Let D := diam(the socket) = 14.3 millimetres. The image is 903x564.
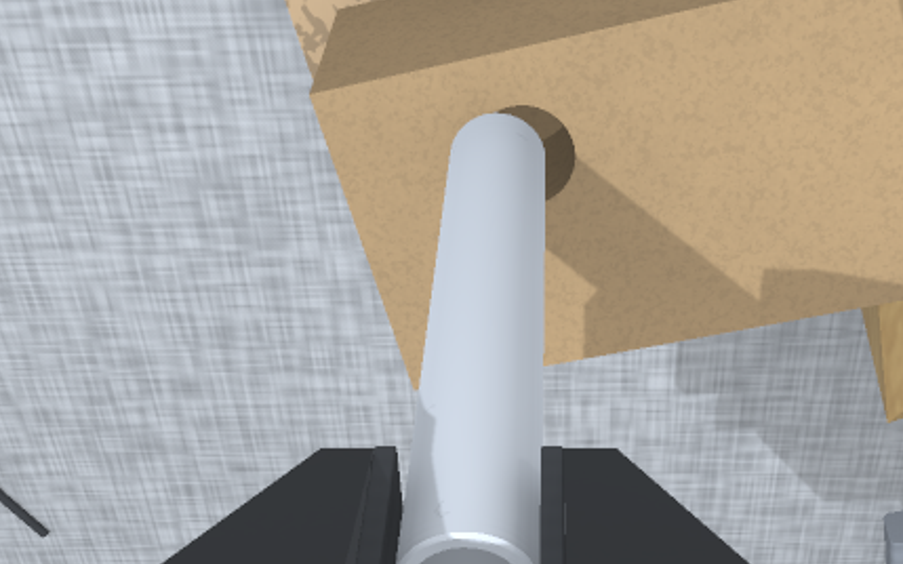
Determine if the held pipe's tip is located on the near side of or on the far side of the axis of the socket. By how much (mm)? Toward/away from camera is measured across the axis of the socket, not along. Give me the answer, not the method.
0 mm
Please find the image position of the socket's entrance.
(522, 156)
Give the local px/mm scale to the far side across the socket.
7.0
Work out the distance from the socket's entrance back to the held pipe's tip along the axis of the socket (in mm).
2 mm
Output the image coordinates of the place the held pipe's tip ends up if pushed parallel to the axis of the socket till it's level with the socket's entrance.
(498, 153)
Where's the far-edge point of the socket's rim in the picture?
(519, 205)
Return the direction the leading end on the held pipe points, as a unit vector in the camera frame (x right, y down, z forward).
[0.00, -0.69, 0.73]
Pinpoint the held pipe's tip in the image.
(497, 159)
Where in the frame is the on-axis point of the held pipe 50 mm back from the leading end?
(482, 370)
